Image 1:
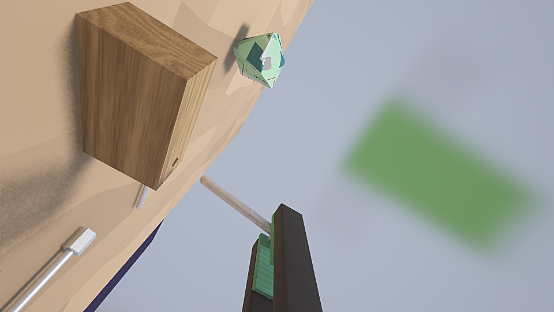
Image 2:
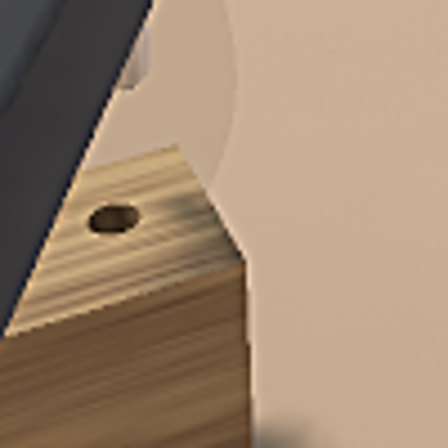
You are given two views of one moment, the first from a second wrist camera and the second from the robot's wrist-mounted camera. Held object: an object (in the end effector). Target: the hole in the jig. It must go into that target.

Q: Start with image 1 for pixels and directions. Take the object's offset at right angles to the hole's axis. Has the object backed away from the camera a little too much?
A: Yes

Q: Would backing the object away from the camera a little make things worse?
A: Yes

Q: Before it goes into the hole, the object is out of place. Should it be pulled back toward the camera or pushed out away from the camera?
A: Pulled back

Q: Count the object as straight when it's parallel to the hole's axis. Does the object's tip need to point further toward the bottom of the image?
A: Yes

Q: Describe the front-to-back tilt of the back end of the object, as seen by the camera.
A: Leaning toward the camera

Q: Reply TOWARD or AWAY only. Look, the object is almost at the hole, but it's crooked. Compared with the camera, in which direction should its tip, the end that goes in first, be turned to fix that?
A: TOWARD
